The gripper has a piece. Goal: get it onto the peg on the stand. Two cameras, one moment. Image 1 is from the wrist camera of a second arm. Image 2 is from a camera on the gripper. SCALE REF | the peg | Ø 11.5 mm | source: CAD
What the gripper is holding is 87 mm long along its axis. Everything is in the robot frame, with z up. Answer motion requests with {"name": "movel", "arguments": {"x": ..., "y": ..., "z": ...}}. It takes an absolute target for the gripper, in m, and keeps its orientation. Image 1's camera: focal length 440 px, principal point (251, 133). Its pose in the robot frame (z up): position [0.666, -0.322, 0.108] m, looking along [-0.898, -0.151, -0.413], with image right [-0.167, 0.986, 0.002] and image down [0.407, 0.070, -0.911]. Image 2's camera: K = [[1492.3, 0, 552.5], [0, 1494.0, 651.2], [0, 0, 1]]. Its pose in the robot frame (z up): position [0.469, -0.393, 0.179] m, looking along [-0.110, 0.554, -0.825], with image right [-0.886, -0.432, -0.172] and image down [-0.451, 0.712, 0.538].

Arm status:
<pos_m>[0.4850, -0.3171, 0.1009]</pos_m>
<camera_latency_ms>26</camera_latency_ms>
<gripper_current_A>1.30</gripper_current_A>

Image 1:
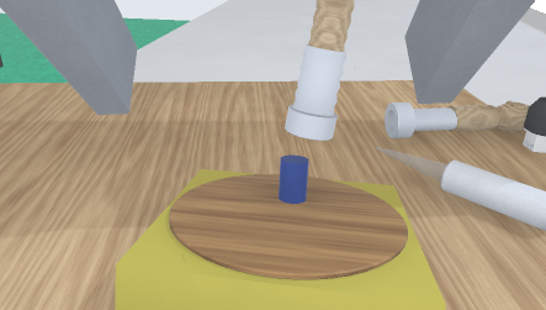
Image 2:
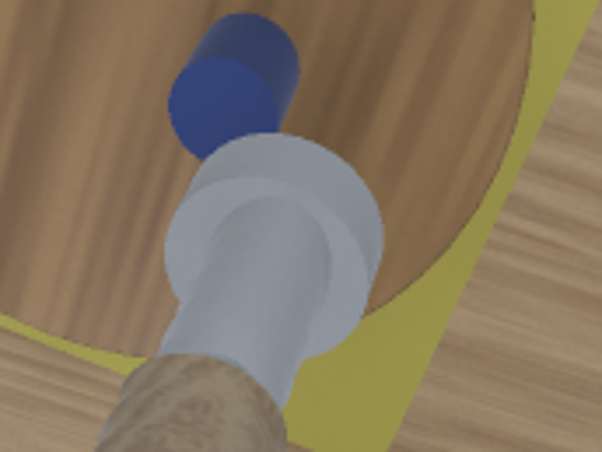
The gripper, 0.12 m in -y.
{"name": "movel", "arguments": {"x": 0.4850, "y": -0.4371, "z": 0.1009}}
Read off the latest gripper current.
1.30 A
